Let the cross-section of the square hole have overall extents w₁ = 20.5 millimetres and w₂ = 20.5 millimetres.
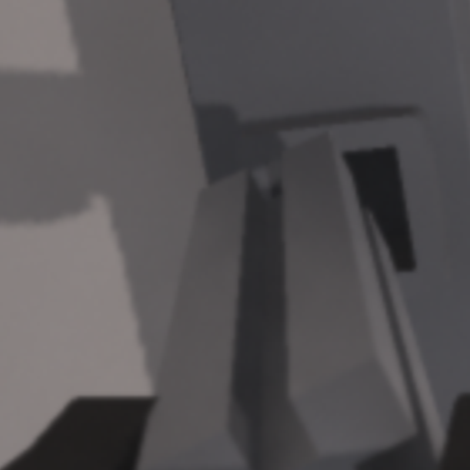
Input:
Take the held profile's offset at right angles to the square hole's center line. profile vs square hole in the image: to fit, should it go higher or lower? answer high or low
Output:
low
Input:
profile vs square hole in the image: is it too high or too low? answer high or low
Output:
high
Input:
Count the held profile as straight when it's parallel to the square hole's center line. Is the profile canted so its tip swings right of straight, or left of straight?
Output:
Left
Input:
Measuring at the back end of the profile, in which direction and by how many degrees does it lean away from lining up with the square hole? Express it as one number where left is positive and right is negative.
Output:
-14°
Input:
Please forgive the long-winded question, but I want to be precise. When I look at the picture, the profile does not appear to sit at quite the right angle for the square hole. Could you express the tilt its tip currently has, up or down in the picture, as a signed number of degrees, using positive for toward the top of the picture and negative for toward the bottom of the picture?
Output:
-2°
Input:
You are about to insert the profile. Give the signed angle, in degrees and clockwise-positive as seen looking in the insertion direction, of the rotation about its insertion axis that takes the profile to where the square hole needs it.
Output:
+16°
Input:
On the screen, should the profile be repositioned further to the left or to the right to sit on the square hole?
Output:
It should be repositioned further to the right.
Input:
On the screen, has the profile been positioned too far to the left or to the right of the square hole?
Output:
It has been positioned too far to the left.
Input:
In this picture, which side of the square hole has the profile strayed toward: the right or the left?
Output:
It has strayed toward the left.
